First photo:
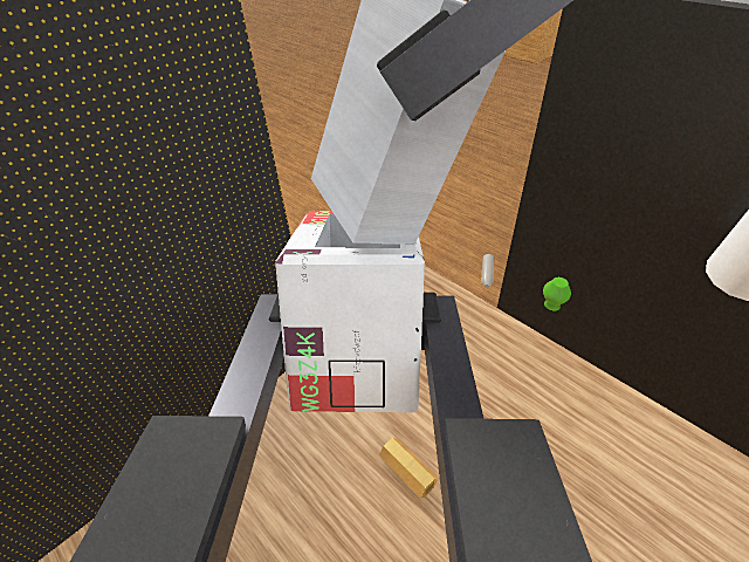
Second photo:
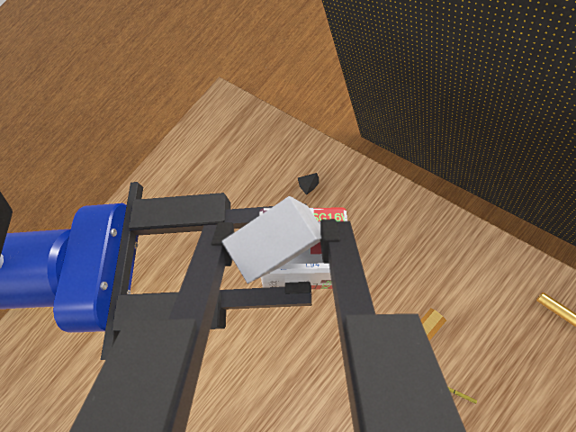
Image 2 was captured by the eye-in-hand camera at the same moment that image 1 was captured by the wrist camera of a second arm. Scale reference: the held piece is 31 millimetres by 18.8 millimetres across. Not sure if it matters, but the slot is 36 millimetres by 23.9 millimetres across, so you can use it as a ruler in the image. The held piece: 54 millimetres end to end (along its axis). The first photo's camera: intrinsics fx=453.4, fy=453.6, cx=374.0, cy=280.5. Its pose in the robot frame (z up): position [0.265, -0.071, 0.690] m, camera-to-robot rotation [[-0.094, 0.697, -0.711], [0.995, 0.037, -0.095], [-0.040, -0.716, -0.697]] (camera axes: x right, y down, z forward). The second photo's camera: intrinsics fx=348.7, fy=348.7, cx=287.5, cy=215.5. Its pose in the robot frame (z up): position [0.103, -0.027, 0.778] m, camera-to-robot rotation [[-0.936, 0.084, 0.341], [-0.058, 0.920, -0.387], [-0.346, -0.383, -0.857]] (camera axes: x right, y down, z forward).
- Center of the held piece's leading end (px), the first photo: (360, 211)
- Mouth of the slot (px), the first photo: (362, 228)
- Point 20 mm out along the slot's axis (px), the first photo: (361, 159)
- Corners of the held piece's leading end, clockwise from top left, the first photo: (310, 179), (366, 185), (414, 245), (352, 243)
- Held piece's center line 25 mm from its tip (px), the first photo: (392, 124)
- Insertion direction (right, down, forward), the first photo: [0.00, 0.92, 0.38]
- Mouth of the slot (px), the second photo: (306, 242)
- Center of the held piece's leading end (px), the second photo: (292, 237)
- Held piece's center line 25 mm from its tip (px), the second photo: (283, 238)
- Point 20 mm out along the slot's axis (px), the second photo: (309, 229)
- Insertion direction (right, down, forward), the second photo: [-0.03, 0.39, 0.92]
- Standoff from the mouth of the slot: 7 mm
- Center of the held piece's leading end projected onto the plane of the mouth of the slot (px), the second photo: (292, 241)
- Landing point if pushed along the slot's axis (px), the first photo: (360, 236)

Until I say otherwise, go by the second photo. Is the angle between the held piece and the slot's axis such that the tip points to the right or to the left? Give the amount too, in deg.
8 degrees right

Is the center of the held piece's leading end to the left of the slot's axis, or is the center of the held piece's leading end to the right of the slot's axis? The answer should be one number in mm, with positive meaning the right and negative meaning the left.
-7

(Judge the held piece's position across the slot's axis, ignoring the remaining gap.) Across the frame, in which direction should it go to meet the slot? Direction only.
right

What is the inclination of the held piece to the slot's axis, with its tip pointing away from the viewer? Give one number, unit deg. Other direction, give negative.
22

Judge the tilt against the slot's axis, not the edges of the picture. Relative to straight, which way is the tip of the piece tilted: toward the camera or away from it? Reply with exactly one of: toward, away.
away

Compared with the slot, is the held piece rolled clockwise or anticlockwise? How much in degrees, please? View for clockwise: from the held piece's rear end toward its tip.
30 degrees anticlockwise

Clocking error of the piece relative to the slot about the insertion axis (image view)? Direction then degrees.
CCW 30 deg

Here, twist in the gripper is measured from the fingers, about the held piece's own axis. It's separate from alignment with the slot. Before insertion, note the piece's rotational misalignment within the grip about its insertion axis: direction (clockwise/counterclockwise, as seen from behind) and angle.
Counterclockwise, 31°

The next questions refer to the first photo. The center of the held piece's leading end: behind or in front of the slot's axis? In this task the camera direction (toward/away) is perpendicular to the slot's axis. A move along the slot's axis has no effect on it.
In front

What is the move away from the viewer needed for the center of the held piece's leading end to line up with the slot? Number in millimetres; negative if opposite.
7
